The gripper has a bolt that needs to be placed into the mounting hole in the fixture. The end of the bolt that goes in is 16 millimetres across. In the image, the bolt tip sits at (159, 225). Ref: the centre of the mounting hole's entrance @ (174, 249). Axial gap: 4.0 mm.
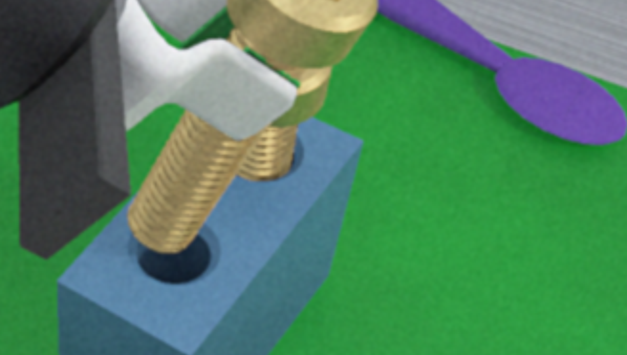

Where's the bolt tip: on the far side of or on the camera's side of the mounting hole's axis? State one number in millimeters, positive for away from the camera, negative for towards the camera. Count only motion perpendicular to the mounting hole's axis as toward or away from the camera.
+3

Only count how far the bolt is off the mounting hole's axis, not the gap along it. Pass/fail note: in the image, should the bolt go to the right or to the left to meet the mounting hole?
To the right

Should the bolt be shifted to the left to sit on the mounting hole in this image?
No

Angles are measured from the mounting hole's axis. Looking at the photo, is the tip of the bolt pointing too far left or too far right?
It's pointing too far left.

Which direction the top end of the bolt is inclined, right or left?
It is inclined to the right.
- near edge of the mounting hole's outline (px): (171, 278)
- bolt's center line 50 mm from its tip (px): (252, 76)
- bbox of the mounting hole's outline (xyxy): [136, 220, 211, 278]
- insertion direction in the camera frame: [0.04, 0.60, 0.80]
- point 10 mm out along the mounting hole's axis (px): (176, 220)
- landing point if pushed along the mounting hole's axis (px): (158, 237)
